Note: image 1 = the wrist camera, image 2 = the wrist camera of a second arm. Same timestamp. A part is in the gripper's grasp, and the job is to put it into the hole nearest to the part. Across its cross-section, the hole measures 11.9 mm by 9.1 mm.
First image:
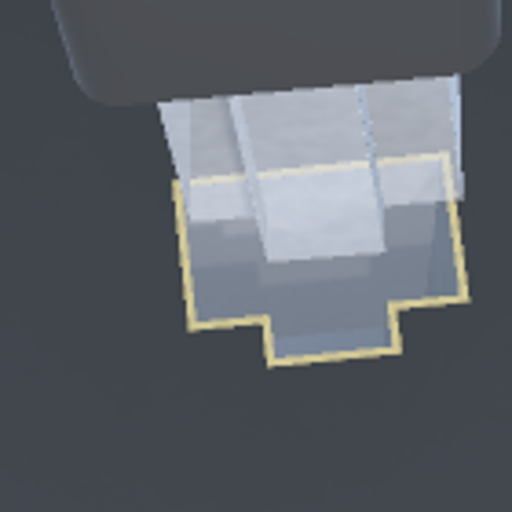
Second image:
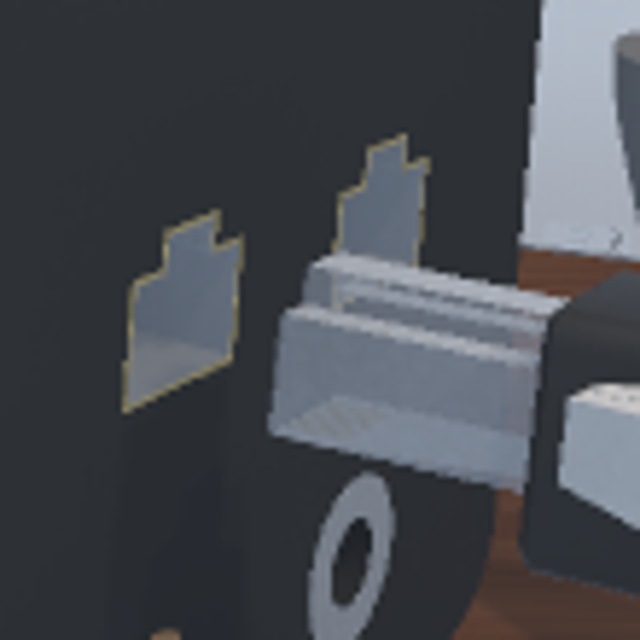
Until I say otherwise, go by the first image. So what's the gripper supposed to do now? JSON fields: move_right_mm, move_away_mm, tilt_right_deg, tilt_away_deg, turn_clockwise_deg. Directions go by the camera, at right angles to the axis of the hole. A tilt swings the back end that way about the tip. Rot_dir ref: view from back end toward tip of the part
{"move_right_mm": 0.0, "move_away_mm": 0.1, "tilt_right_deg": 7, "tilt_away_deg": 1, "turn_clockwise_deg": -6}
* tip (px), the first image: [325, 145]
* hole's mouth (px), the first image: [319, 241]
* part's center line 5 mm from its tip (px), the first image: [313, 81]
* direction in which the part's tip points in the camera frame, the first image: [0.18, 0.26, 0.95]
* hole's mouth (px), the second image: [183, 322]
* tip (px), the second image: [308, 354]
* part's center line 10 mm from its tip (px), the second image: [479, 392]
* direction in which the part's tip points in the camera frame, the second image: [-0.90, -0.11, 0.42]
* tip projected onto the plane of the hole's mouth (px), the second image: [183, 320]
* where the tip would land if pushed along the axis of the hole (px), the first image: [319, 242]
